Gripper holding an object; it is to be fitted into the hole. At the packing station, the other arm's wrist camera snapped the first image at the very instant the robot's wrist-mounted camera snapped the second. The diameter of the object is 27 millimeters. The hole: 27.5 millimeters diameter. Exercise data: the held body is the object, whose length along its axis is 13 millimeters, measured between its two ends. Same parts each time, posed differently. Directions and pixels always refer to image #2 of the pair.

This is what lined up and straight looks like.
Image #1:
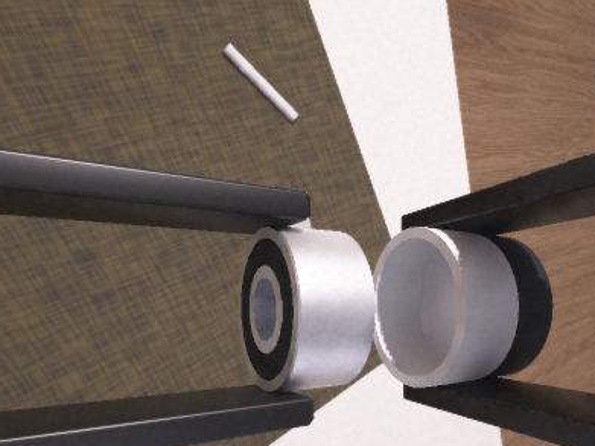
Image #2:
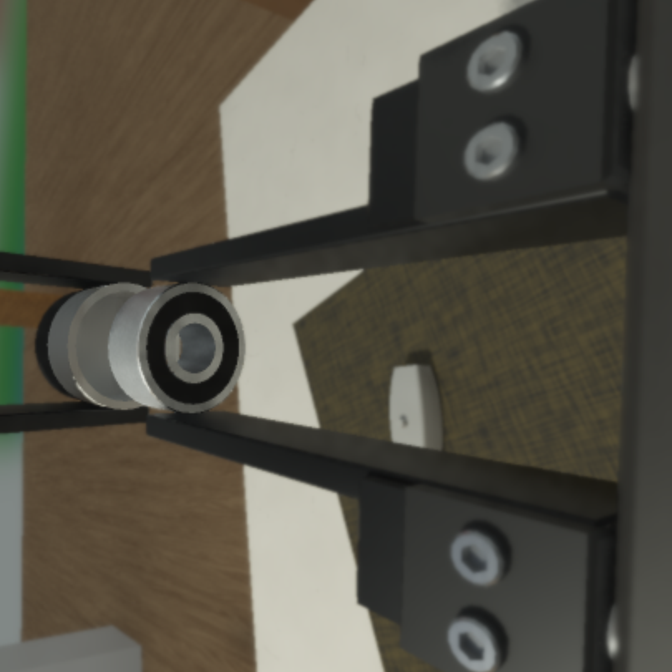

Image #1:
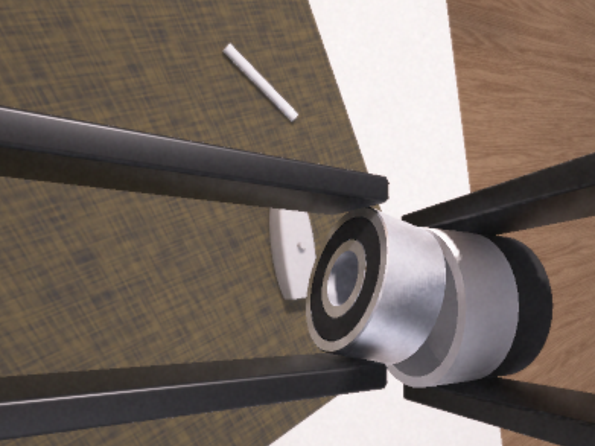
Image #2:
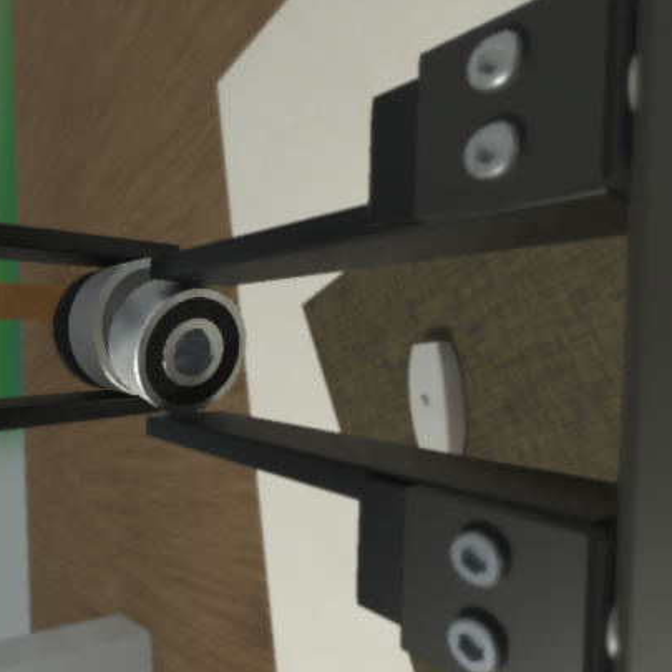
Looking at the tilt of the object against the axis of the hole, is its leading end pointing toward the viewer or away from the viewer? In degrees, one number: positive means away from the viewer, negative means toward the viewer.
1
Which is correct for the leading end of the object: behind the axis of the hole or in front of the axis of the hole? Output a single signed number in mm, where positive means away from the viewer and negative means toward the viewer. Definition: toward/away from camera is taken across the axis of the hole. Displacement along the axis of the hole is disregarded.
-0.2
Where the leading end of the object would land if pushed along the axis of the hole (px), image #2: (156, 338)

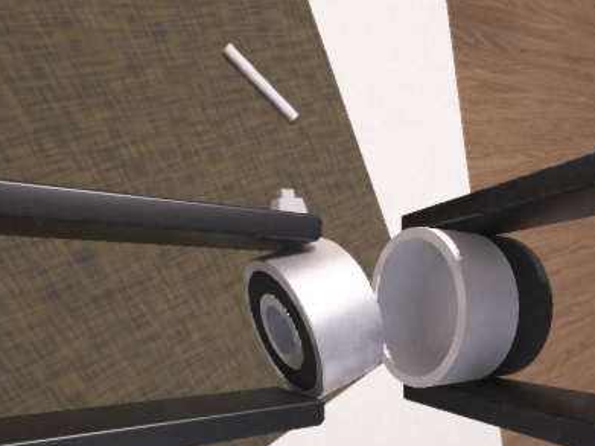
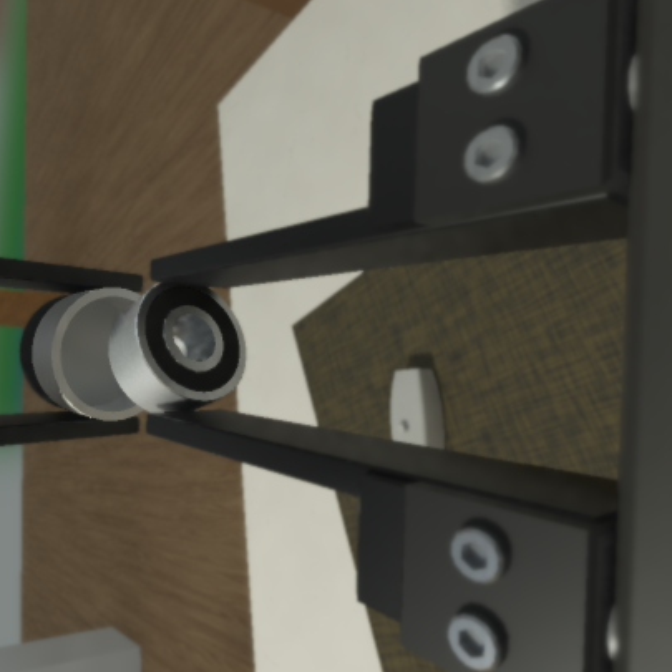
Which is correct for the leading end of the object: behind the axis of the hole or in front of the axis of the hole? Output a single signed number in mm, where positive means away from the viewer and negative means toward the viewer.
5.5
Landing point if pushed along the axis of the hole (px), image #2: (135, 355)
